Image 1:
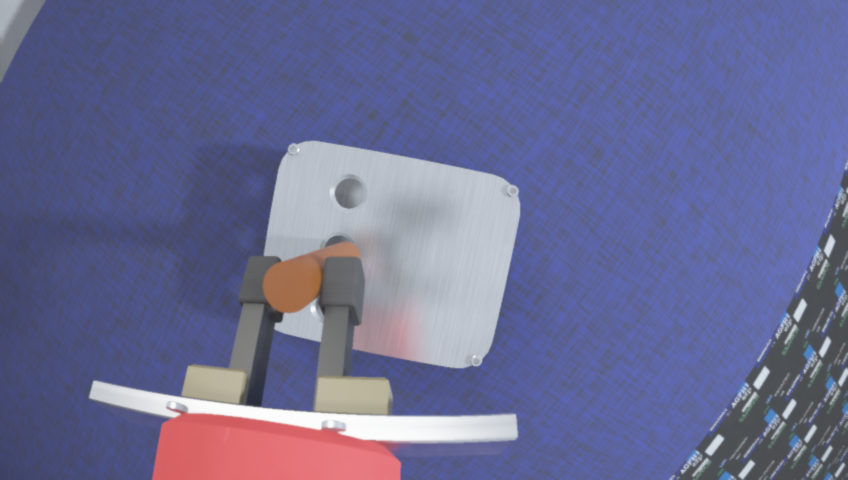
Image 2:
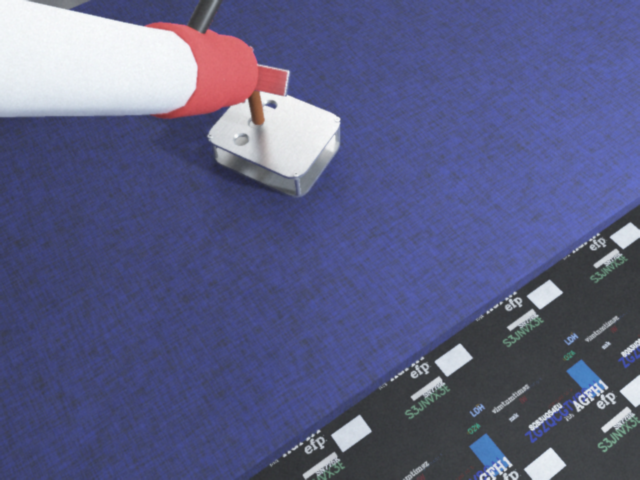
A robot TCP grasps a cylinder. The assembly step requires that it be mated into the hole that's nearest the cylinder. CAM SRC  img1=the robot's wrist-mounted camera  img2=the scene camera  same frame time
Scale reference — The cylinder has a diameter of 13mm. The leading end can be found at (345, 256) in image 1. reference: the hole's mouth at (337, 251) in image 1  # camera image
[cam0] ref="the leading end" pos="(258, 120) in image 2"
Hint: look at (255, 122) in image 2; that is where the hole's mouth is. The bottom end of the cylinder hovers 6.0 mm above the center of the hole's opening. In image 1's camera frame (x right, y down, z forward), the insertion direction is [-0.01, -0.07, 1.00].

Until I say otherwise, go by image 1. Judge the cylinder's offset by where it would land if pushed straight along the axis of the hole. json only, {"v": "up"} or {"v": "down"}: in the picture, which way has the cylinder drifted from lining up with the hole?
{"v": "down"}

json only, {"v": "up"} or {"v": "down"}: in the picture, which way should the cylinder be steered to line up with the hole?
{"v": "up"}

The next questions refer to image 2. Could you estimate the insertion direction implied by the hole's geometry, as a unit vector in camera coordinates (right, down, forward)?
[0.03, 0.53, 0.85]

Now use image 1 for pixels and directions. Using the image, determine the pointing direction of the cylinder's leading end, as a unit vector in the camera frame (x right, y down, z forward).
[0.00, -0.06, 1.00]

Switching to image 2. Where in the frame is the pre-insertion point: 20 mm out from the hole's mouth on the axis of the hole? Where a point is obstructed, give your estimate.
(253, 108)

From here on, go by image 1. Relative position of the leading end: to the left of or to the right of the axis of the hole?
right

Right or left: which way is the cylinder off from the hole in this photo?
It's off to the right.

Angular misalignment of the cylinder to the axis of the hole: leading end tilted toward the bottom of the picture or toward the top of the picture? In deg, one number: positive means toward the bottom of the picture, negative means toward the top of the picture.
1

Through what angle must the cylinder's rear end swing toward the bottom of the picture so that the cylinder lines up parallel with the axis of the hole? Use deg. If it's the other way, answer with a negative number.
1

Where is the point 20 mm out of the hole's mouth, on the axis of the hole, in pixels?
(328, 255)

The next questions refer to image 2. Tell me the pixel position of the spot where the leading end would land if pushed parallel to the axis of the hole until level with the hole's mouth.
(259, 124)

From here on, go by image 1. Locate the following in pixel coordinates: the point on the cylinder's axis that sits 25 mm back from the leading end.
(333, 263)

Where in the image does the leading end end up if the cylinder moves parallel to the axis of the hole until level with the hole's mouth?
(348, 255)

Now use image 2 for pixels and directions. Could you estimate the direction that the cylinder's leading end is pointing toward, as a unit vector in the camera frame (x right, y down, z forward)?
[0.04, 0.54, 0.84]

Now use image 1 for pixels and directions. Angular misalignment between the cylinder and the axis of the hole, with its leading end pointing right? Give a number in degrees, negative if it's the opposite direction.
1

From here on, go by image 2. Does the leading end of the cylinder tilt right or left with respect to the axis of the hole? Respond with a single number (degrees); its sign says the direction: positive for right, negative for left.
0
